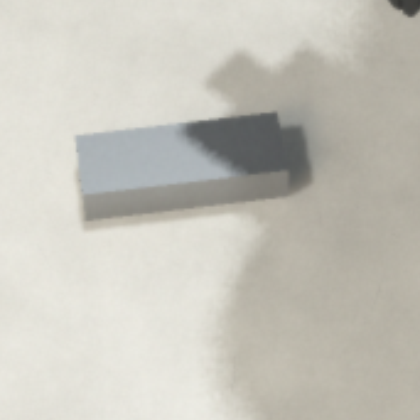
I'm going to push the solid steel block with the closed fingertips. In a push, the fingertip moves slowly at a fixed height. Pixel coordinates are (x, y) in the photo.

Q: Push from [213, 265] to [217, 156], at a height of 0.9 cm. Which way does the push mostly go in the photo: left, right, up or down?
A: up

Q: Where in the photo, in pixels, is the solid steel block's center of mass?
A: [181, 166]

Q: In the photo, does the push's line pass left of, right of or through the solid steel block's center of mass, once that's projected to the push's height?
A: Right of it

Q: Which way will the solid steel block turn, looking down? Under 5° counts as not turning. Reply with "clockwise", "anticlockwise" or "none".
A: anticlockwise
